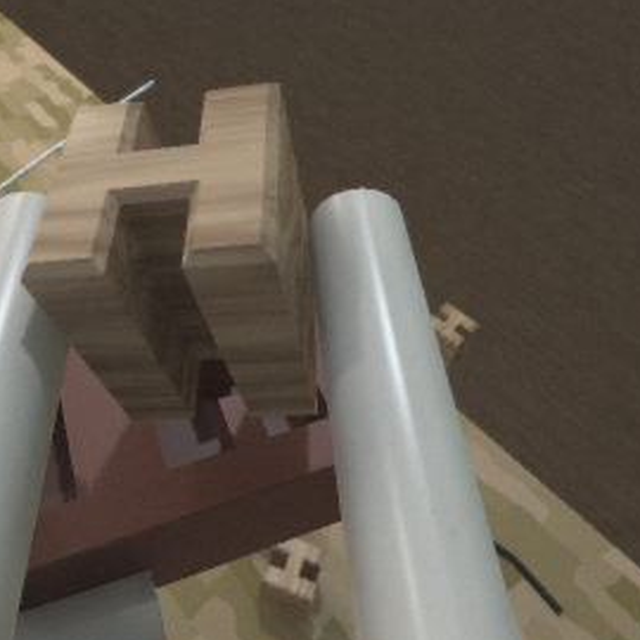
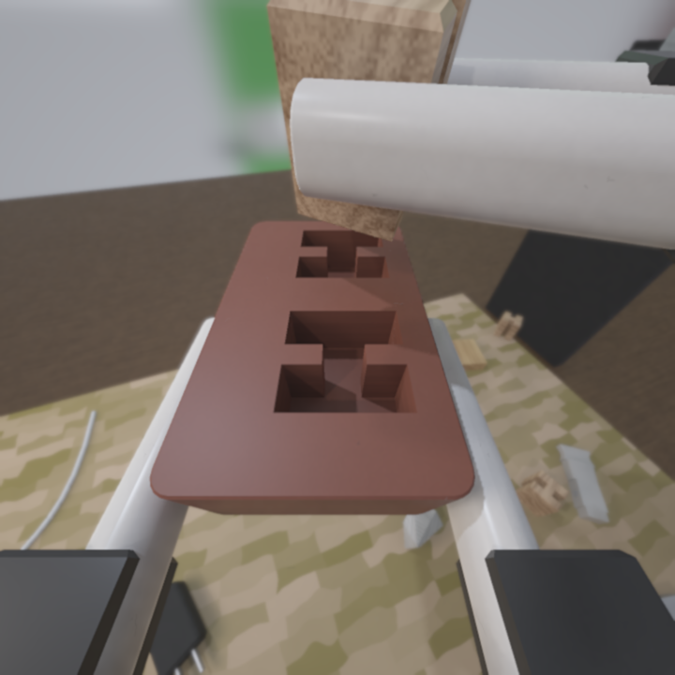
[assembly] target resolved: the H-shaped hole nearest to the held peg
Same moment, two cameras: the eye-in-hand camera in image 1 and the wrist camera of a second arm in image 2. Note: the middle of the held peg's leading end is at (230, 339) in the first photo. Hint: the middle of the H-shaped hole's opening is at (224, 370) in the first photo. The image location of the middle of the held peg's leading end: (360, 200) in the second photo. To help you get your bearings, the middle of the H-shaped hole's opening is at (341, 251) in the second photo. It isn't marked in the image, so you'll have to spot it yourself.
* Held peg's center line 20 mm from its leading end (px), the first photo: (195, 256)
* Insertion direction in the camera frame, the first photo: [0.00, 0.69, 0.72]
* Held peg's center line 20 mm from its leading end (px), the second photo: (369, 110)
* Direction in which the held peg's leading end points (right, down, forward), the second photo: [0.00, 0.44, 0.90]
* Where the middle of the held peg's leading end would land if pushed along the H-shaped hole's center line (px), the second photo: (357, 252)
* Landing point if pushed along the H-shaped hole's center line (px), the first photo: (230, 395)
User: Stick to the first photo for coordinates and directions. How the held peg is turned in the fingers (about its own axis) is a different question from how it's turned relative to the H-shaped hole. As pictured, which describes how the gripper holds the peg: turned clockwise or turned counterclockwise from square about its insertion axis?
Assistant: It's held turned clockwise from square.
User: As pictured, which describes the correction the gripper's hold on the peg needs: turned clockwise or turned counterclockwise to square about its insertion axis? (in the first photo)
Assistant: It needs to be turned counterclockwise.
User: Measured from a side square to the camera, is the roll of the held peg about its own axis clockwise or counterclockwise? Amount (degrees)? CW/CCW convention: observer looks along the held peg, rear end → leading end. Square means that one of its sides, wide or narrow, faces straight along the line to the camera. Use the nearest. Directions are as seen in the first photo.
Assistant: 24° clockwise
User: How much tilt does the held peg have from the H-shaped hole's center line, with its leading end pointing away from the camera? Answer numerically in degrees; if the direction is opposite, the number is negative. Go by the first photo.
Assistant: 4
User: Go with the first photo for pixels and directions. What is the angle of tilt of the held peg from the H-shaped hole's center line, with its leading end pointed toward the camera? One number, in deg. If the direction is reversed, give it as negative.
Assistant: -4
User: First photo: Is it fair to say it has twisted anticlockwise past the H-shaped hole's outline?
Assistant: No
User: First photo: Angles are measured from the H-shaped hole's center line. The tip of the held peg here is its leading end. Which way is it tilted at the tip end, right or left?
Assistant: right
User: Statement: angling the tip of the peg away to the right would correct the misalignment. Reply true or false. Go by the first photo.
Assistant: false
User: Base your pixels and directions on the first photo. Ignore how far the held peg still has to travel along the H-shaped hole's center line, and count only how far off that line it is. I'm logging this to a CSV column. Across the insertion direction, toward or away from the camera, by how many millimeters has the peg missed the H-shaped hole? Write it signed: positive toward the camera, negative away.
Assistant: 5
